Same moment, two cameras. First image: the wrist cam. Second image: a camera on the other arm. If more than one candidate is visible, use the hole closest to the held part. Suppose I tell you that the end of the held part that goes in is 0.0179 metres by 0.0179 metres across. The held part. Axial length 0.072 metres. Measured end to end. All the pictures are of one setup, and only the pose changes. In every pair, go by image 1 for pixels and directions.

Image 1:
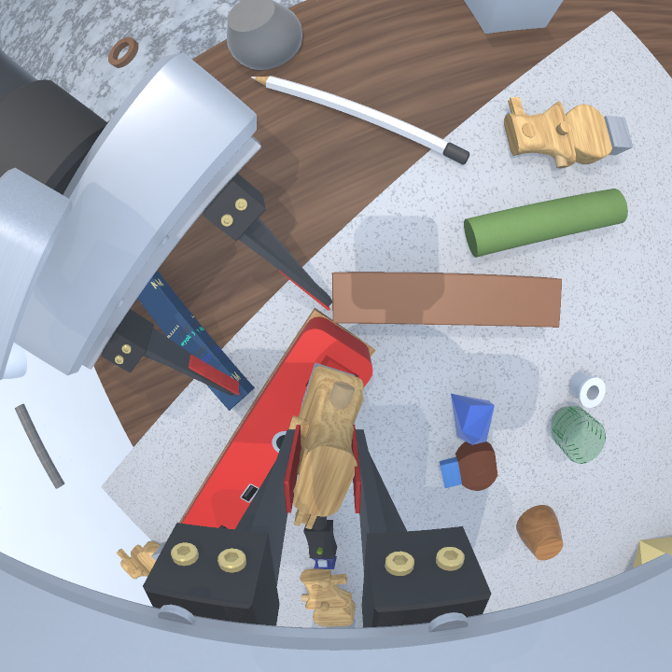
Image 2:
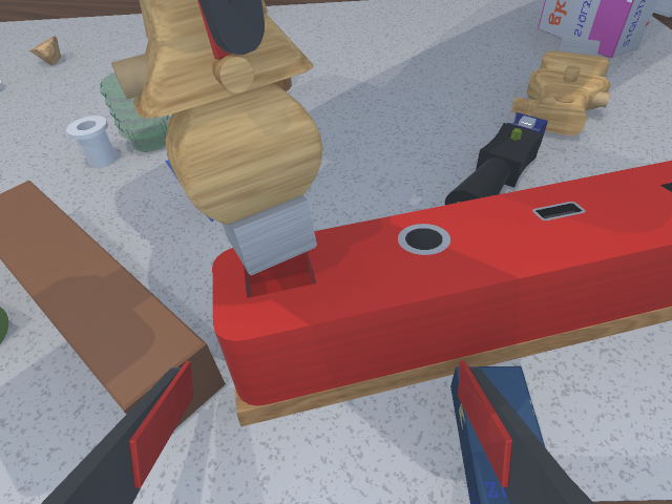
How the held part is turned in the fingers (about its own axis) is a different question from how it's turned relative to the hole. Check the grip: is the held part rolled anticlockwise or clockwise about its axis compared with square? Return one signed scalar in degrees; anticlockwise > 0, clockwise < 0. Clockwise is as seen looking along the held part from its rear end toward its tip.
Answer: -19

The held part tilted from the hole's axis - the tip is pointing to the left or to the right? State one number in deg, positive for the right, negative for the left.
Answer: -1

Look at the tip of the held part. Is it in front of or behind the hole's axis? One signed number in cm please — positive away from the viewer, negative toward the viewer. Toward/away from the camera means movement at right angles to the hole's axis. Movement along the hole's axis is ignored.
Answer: -0.10
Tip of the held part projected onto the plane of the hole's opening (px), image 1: [329, 378]
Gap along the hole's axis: 0.98 cm

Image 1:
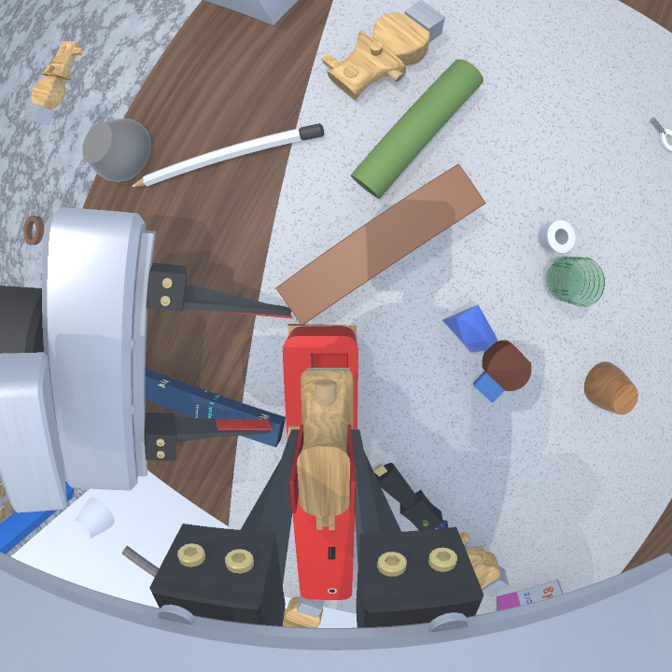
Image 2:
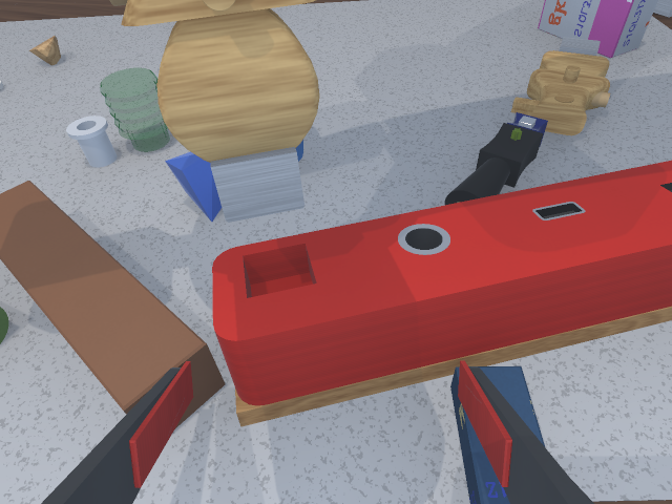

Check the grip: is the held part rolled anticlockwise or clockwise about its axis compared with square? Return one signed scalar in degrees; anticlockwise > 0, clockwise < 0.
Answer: 0

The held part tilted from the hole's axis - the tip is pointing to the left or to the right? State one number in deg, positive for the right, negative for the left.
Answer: 0

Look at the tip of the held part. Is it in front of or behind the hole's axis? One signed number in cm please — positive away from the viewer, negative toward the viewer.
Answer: 0.00
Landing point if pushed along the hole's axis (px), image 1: [329, 370]
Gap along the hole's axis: 2.28 cm

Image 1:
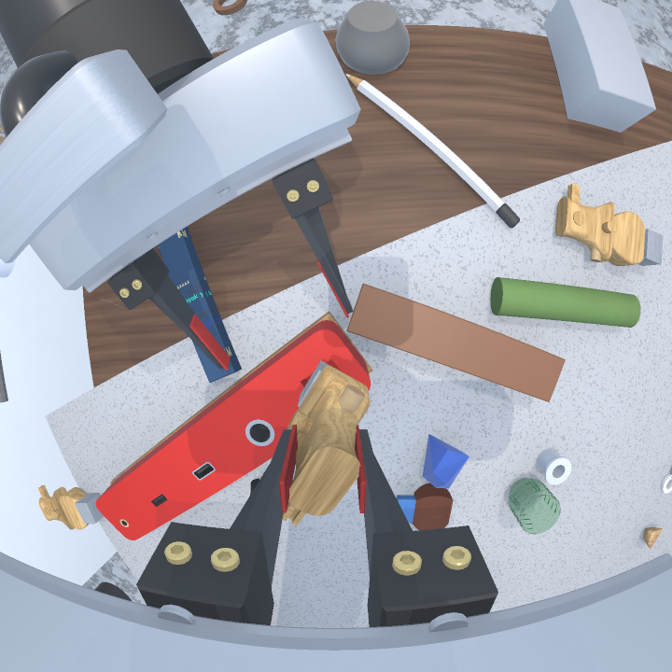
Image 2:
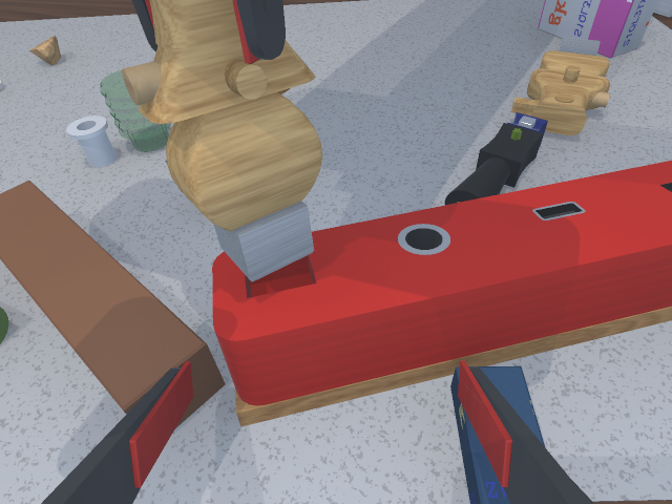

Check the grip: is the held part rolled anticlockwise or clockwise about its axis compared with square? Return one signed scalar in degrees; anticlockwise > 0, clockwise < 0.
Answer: -31

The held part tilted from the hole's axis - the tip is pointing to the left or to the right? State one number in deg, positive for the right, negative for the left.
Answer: -1

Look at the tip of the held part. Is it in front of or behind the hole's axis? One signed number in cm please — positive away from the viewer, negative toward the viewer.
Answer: -0.23
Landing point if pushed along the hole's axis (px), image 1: [328, 381]
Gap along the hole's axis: 0.77 cm
